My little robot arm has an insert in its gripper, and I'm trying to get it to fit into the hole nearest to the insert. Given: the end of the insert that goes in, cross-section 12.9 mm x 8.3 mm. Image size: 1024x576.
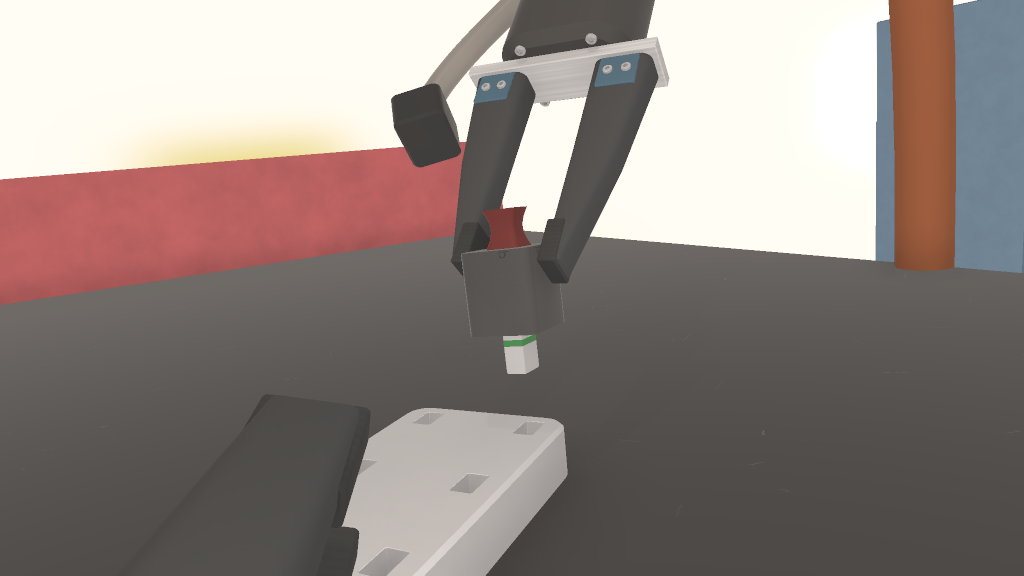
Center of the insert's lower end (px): (523, 370)
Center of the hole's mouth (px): (528, 427)
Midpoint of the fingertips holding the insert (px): (508, 272)
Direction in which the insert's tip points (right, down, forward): [0.12, 0.99, 0.09]
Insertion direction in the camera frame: [0.09, 0.98, 0.19]
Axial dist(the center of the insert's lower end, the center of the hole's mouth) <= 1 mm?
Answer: No
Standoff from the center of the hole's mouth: 24.0 mm
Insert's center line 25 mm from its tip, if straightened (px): (517, 308)
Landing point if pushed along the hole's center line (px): (528, 427)
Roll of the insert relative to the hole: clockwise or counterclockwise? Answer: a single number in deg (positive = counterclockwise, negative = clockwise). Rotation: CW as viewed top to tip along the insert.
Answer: -1
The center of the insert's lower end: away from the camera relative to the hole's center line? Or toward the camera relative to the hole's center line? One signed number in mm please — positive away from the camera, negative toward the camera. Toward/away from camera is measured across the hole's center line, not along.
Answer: -0.1
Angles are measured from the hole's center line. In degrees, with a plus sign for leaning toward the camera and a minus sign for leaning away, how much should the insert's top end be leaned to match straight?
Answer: +5°
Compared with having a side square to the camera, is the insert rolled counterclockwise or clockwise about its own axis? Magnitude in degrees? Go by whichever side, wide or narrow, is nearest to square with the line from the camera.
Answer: 28° clockwise
